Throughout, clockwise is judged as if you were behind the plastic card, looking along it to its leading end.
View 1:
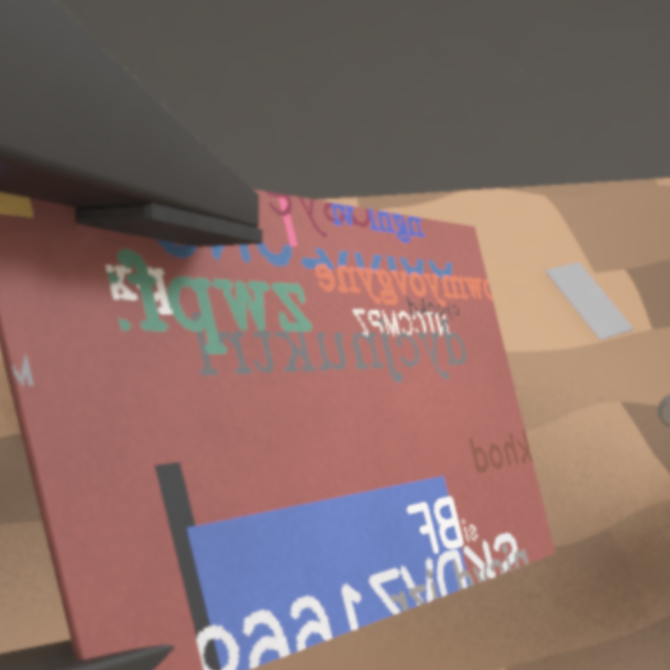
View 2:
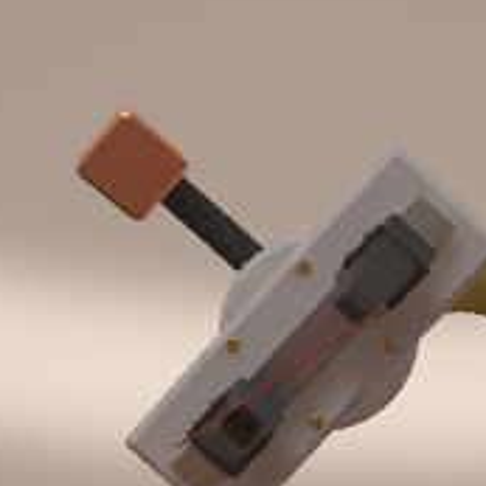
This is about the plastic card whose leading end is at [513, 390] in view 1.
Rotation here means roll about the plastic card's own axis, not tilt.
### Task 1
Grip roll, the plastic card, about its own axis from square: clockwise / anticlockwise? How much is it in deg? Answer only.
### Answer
Anticlockwise, 13 deg
